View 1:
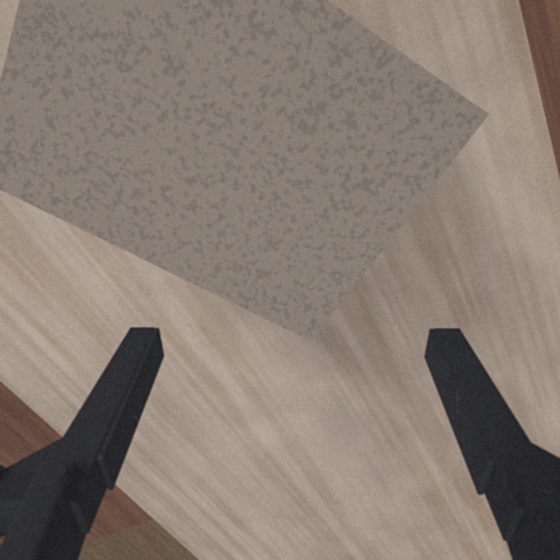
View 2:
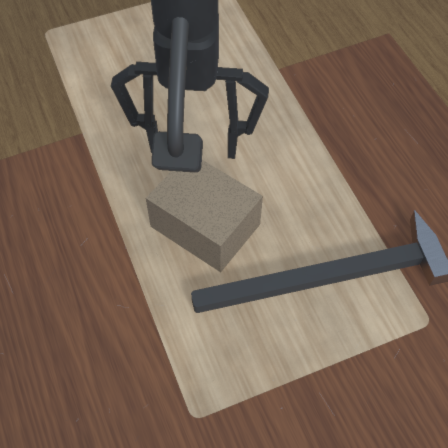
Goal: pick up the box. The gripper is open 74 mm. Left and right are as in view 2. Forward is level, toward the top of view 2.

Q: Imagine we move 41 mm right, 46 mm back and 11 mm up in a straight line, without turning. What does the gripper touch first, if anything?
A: Nothing
